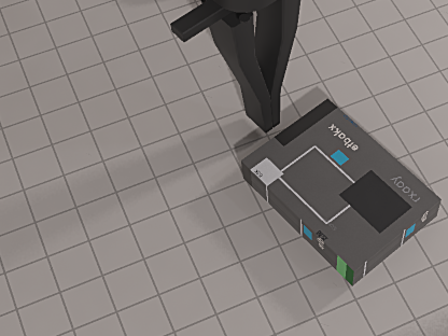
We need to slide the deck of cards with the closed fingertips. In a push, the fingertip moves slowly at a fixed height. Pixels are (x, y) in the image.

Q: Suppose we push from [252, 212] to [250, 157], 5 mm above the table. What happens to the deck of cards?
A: It slides, and turns clockwise by about 15° (seen from above).
